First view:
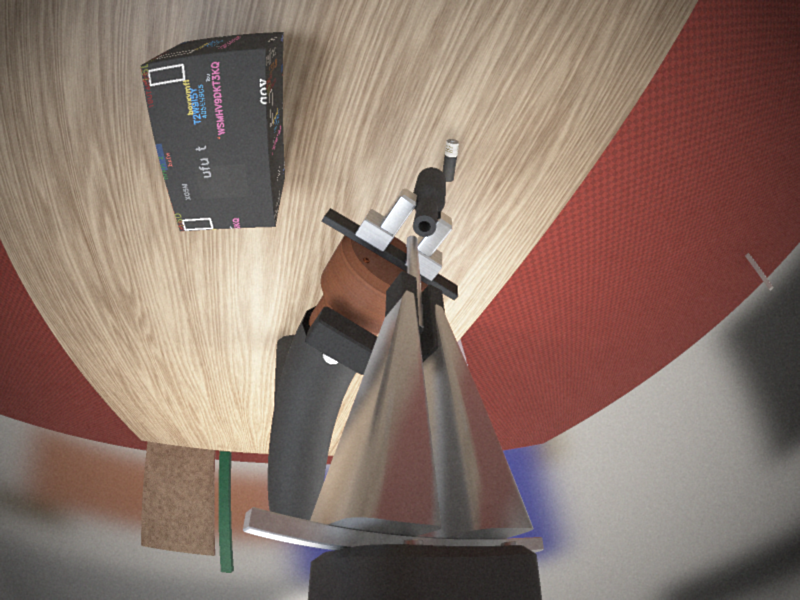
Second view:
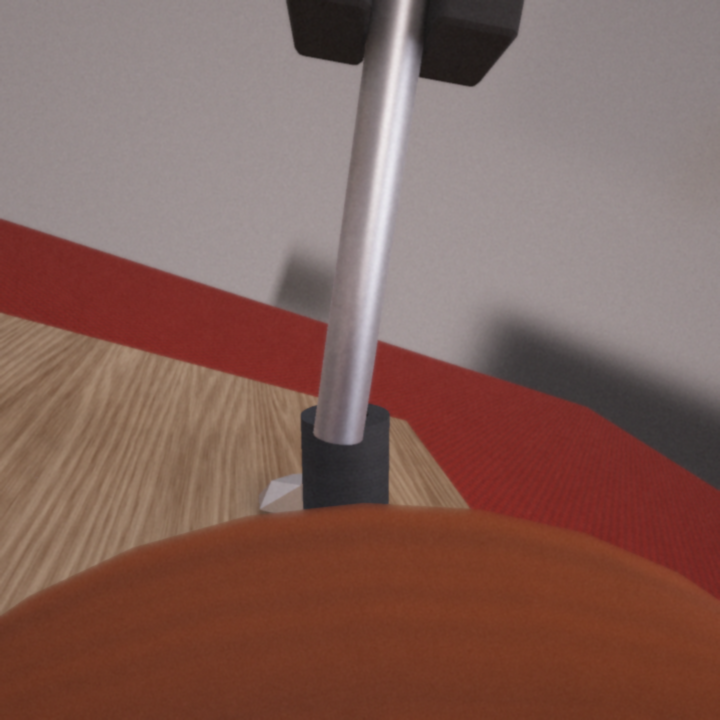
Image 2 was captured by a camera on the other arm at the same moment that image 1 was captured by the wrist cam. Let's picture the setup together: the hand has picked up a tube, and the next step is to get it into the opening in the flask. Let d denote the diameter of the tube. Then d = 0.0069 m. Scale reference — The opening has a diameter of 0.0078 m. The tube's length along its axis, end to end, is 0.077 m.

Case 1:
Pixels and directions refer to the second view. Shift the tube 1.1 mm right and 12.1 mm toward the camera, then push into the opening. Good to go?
No. That move goes the wrong way. Tilt the tube's tail end 8° left, pivoting on its leading end. Move the tube 1.1 mm right and 12.1 mm away from the camera. Then guide it straight in.
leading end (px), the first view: [412, 239]
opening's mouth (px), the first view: [424, 226]
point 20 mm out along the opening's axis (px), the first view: [422, 241]
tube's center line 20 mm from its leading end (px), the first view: [412, 258]
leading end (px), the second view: [338, 435]
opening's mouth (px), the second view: [345, 413]
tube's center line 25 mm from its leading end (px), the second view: [364, 254]
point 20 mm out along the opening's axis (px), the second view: [344, 291]
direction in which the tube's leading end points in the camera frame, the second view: [-0.15, 0.97, 0.20]
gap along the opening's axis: 0.7 mm
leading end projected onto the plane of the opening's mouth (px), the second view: [338, 439]
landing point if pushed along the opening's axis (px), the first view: [412, 239]

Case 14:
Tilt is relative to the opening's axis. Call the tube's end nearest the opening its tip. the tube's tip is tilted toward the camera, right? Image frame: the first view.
yes

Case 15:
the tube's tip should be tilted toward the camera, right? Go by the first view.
no
